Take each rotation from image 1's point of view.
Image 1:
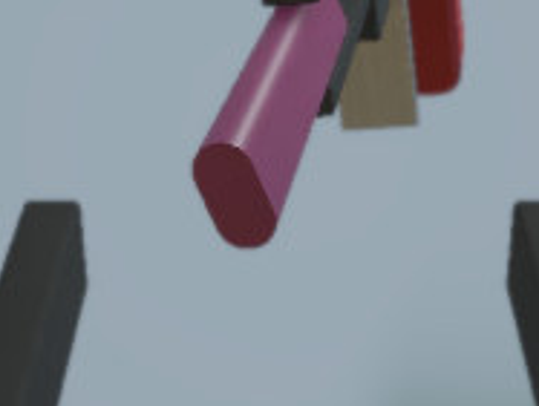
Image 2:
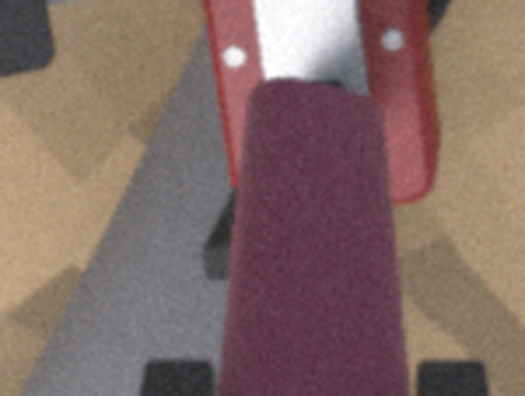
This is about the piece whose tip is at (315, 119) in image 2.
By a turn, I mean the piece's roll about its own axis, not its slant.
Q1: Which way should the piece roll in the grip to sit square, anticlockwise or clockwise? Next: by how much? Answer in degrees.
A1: clockwise, 15°

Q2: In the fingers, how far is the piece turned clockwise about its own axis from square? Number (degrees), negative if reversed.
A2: -15
